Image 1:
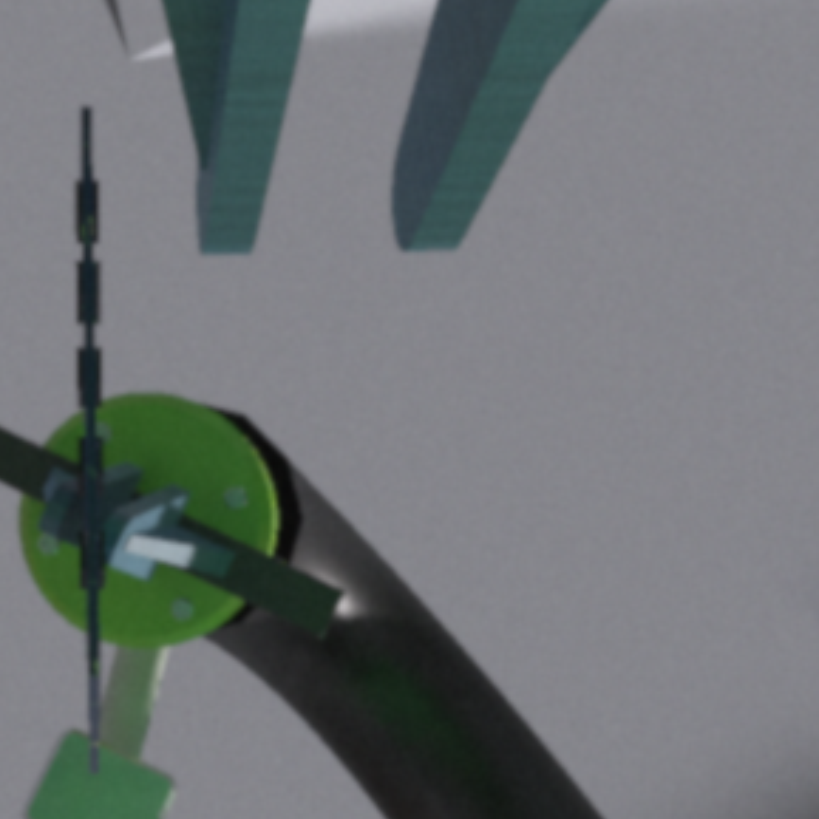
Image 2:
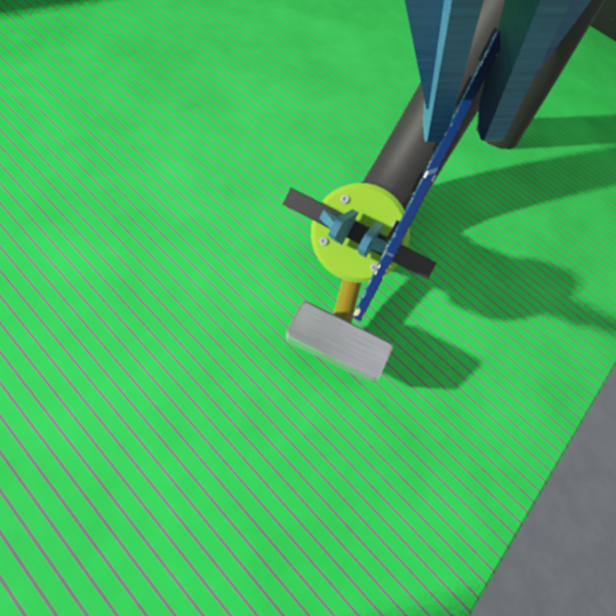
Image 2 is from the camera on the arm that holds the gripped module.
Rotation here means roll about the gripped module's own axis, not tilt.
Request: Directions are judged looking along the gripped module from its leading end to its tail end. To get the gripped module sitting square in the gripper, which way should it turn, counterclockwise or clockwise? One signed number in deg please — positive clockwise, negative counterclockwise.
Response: 28

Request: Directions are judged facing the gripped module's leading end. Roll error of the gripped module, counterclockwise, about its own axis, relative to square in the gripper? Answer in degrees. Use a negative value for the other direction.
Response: 28

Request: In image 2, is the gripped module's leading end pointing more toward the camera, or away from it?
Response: Away

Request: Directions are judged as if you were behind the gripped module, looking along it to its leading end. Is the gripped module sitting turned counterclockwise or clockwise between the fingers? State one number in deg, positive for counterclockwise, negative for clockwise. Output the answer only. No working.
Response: -28
